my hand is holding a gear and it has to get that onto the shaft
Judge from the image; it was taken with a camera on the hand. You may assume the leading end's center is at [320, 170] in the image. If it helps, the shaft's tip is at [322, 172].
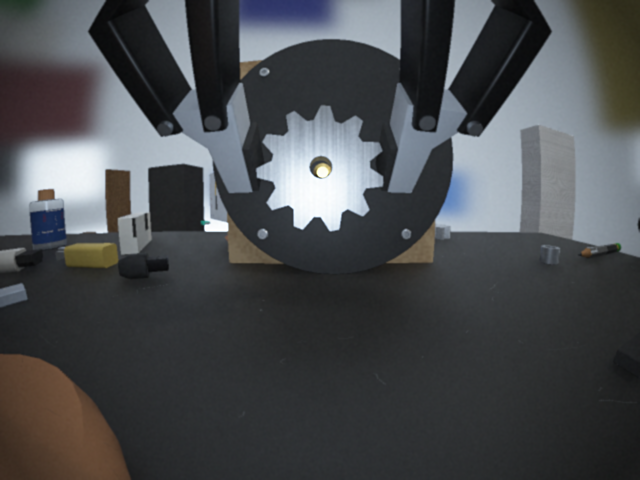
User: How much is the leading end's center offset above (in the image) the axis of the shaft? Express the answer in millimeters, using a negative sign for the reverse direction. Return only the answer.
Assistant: 0.0
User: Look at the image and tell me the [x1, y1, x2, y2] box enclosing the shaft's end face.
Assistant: [317, 167, 327, 177]
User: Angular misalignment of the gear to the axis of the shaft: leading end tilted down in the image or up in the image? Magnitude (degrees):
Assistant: 0°
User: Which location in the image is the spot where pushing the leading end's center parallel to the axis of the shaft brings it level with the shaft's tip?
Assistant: [320, 171]
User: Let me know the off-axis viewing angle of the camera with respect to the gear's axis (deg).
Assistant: 5
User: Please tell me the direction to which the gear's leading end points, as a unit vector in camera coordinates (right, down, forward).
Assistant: [-0.01, -0.16, 0.99]
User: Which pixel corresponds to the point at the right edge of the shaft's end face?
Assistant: [327, 172]
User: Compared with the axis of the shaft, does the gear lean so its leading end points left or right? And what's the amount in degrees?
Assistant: 1° left
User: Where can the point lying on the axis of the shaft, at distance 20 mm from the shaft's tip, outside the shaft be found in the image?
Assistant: [323, 166]
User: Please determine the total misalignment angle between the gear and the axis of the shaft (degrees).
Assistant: 1
